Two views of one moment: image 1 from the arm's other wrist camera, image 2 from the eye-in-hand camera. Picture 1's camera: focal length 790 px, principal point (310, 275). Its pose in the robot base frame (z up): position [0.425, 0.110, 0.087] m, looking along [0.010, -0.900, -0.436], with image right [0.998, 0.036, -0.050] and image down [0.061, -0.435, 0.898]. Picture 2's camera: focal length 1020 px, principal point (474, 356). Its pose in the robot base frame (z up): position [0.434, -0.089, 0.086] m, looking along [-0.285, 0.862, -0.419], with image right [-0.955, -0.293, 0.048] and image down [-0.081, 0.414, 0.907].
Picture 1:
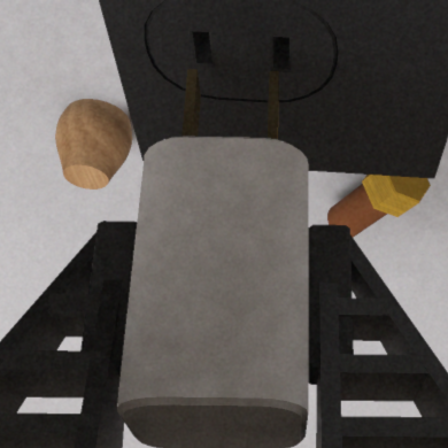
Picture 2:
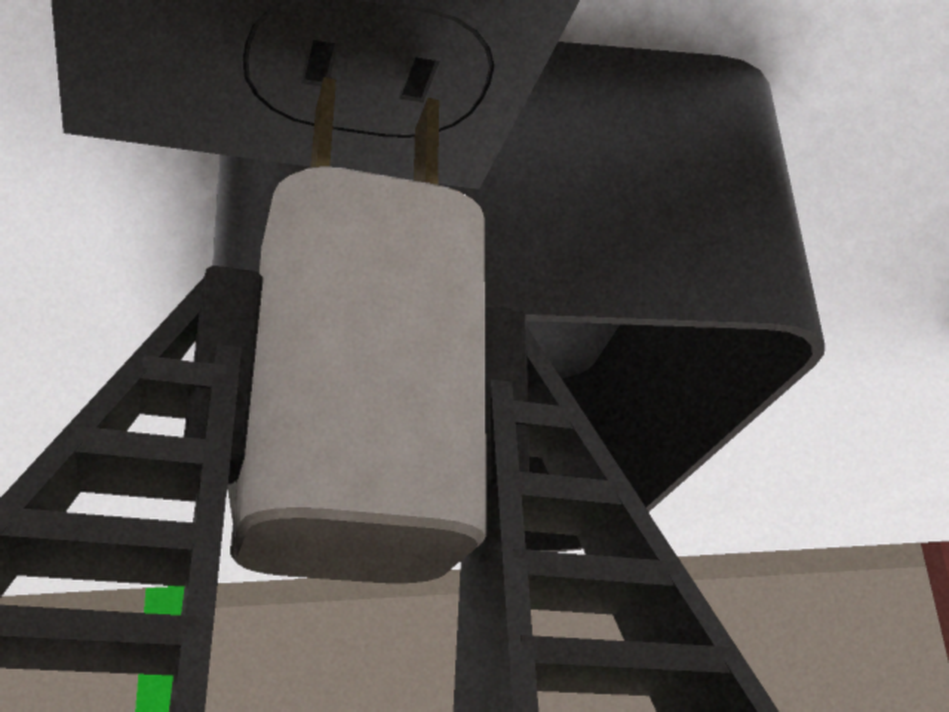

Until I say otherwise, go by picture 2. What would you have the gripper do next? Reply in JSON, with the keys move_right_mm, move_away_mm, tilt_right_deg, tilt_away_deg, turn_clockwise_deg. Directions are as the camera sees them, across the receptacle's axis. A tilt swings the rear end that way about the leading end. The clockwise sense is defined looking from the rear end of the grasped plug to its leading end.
{"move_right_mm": -0.9, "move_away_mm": 0.7, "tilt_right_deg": 3, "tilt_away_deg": 1, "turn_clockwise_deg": 0}
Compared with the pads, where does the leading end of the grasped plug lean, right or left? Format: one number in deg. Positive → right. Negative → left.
0
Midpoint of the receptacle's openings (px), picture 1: (241, 52)
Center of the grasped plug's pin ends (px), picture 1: (234, 81)
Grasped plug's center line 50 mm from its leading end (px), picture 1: (218, 382)
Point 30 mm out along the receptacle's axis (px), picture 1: (223, 212)
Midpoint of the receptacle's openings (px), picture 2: (369, 72)
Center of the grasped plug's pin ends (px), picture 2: (377, 102)
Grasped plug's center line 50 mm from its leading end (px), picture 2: (356, 491)
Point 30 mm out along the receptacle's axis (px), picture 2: (370, 281)
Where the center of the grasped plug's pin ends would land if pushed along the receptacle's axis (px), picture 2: (376, 68)
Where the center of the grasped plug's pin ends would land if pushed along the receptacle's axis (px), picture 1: (237, 55)
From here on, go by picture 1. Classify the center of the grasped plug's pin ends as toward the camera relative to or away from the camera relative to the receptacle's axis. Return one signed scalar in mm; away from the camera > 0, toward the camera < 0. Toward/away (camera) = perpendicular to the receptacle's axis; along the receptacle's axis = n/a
0.9
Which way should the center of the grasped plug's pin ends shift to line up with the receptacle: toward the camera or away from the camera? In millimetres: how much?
Toward, 0.9 mm
